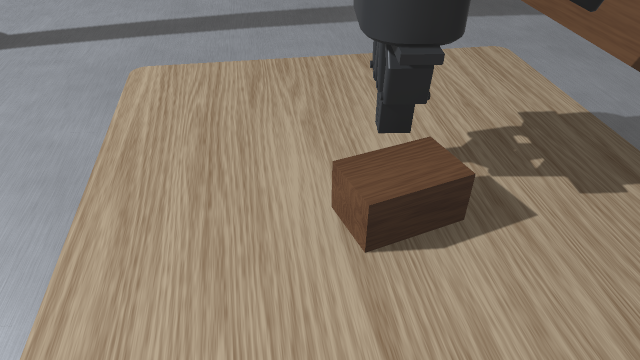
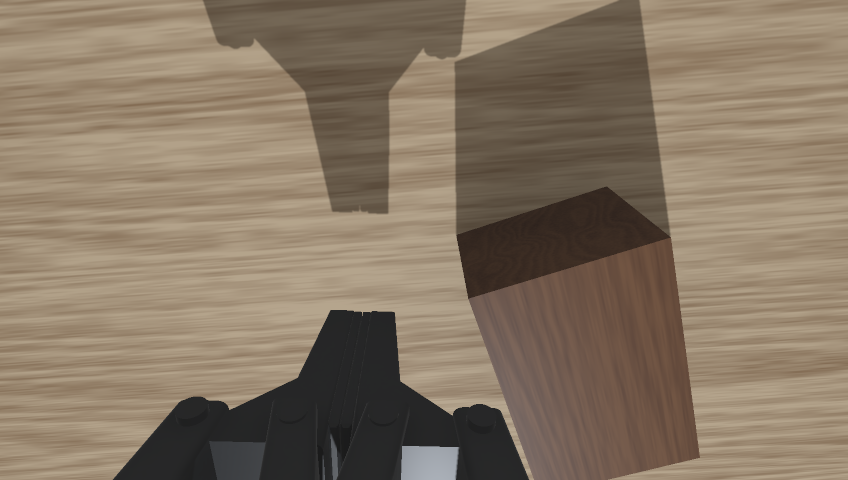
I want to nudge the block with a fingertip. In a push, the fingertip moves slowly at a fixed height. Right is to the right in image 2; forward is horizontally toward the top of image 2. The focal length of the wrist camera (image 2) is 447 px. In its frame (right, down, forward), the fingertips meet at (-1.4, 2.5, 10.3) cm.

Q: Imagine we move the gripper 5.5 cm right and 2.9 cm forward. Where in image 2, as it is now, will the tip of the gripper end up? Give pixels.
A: (626, 229)

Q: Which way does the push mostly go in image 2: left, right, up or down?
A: right

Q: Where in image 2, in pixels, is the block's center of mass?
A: (573, 341)

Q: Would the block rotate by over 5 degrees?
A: Yes.

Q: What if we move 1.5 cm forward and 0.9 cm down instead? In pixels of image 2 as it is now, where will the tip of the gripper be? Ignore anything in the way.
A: (363, 272)

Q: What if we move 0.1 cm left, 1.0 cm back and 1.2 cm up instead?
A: (354, 419)

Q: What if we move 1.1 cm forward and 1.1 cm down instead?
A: (365, 280)
